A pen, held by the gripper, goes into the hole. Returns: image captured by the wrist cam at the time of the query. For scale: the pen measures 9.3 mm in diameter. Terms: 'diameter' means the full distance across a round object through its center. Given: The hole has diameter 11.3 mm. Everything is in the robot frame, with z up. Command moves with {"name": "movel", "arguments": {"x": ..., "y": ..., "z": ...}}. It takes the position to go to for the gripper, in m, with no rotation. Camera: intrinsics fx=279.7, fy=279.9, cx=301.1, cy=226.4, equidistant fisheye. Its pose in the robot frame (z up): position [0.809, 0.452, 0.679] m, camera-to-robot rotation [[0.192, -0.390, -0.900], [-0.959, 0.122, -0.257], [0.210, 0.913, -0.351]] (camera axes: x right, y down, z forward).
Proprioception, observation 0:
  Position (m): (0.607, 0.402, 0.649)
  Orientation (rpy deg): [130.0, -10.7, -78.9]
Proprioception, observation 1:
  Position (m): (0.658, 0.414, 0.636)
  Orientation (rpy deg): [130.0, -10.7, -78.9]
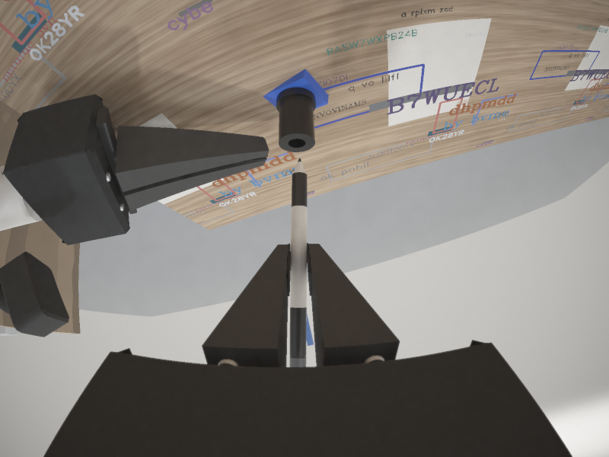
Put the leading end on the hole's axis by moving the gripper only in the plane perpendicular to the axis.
{"name": "movel", "arguments": {"x": 0.658, "y": 0.416, "z": 0.636}}
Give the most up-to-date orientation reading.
[130.0, -10.7, -78.9]
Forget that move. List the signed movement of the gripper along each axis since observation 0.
(0.051, 0.012, -0.013)
